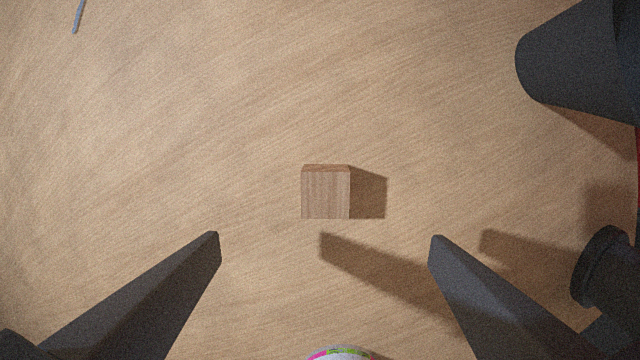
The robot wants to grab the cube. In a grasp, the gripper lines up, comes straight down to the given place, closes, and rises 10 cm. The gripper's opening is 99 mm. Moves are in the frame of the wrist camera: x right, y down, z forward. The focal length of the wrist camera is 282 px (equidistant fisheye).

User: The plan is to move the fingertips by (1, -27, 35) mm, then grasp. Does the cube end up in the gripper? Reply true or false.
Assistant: true

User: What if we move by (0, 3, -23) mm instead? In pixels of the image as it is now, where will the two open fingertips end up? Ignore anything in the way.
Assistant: (201, 266) and (449, 270)

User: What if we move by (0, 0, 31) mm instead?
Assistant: (238, 234) and (409, 237)
